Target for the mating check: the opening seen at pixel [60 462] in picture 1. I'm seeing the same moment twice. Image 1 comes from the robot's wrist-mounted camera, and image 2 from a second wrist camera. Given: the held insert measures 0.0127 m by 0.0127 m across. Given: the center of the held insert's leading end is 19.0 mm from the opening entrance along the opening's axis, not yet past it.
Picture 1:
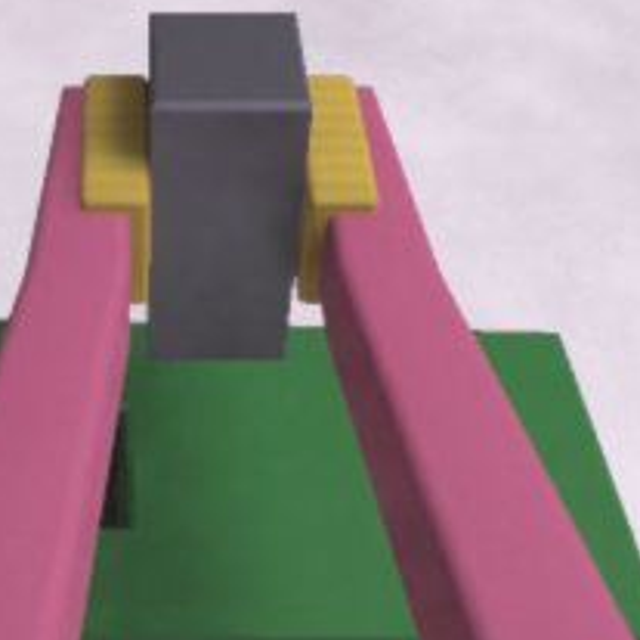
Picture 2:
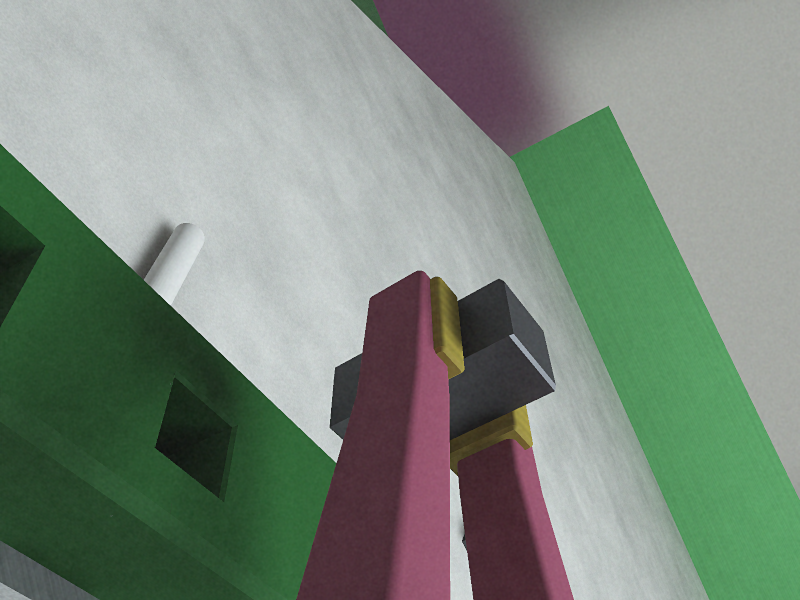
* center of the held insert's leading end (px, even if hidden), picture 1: (212, 310)
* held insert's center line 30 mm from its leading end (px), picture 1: (226, 68)
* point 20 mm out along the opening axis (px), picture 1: (70, 334)
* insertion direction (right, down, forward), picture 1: [-0.08, 0.78, 0.62]
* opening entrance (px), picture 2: (199, 435)
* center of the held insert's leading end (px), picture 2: (355, 420)
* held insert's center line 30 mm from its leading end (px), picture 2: (521, 336)
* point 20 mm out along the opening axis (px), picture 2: (307, 385)
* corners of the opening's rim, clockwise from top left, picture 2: (177, 375), (234, 425), (222, 496), (158, 446)
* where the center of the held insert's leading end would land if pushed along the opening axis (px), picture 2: (259, 461)
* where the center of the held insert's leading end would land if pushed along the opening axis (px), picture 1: (191, 430)

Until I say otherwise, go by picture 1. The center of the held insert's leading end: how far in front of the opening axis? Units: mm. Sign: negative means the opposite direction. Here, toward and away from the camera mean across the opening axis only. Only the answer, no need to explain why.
-6.0

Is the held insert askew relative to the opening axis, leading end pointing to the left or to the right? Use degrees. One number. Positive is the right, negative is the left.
4

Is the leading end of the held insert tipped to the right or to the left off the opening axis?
right

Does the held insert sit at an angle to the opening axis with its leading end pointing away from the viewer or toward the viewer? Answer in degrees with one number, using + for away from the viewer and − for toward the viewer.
1

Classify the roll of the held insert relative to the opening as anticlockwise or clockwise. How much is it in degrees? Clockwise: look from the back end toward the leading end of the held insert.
clockwise, 2°

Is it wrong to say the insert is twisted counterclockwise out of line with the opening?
Yes

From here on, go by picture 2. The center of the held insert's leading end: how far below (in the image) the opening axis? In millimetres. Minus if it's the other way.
7.6

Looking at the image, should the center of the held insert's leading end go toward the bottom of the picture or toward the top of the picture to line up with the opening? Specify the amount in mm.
up, 7.6 mm
